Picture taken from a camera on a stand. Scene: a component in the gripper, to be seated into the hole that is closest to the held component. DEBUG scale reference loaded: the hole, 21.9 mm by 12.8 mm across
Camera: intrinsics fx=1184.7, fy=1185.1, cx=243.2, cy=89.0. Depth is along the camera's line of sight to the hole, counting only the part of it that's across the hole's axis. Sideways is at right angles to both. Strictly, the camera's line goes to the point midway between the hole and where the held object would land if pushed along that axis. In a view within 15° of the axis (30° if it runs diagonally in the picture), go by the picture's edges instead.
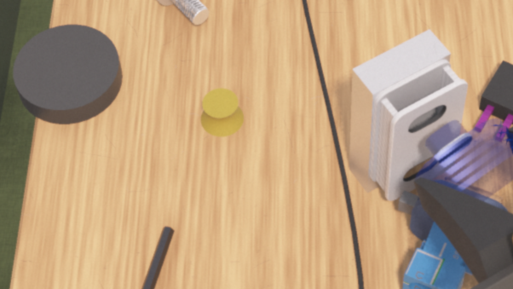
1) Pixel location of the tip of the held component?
(441, 132)
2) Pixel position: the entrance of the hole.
(427, 118)
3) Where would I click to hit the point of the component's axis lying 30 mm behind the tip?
(480, 180)
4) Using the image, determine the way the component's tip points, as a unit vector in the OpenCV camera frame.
[-0.50, -0.69, 0.52]
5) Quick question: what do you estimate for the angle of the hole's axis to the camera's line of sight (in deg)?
65 deg
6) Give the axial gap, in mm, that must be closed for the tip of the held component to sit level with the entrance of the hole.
10.9 mm
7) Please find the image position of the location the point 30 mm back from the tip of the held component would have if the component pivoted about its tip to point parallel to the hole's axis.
(480, 180)
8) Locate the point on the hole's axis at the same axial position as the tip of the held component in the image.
(441, 135)
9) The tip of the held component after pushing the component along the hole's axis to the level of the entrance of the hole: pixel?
(427, 116)
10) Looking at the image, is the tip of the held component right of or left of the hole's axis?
right
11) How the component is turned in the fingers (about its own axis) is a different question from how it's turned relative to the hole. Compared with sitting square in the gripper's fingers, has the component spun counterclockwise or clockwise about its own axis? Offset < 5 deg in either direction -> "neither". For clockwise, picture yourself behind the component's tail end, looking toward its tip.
counterclockwise
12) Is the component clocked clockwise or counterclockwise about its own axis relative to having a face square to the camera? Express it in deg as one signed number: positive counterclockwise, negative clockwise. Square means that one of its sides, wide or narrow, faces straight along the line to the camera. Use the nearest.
-8
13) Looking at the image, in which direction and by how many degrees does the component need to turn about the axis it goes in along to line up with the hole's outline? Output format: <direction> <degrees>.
clockwise 16
